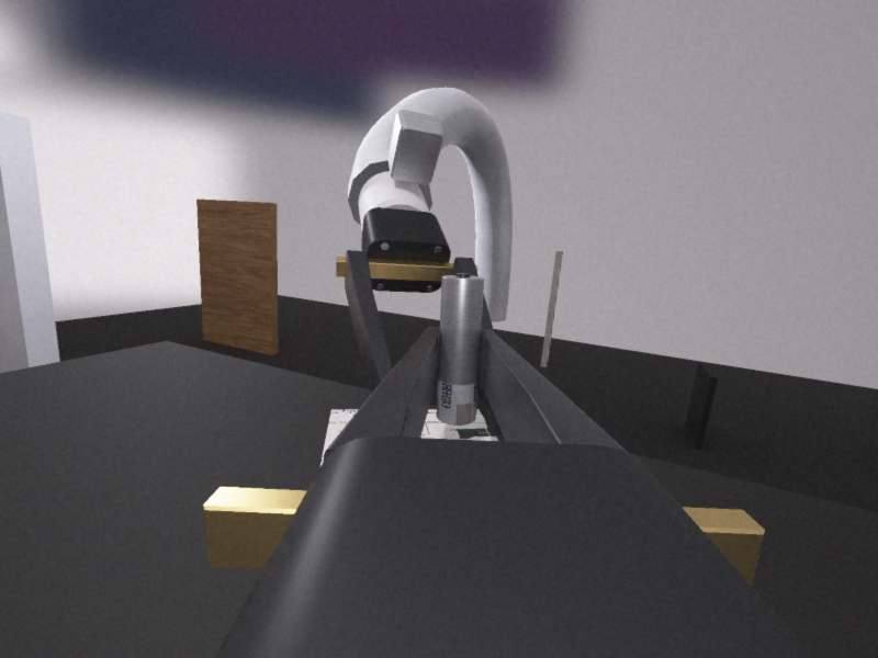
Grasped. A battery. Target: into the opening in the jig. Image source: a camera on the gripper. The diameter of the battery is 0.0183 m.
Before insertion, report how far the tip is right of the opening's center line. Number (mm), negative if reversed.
-6.2

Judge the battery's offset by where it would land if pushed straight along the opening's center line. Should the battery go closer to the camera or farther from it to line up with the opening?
Closer

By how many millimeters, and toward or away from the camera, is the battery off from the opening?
7.2 mm away from the camera.

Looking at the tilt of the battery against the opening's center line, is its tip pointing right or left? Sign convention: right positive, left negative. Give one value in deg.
2

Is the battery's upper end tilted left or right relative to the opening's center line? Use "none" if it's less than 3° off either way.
none
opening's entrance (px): (466, 447)
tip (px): (456, 417)
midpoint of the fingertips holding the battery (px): (458, 350)
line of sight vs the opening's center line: 62°
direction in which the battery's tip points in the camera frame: [-0.04, 0.98, 0.21]
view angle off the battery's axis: 65°
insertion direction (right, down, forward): [-0.08, 0.97, 0.21]
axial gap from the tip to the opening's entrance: 10.7 mm
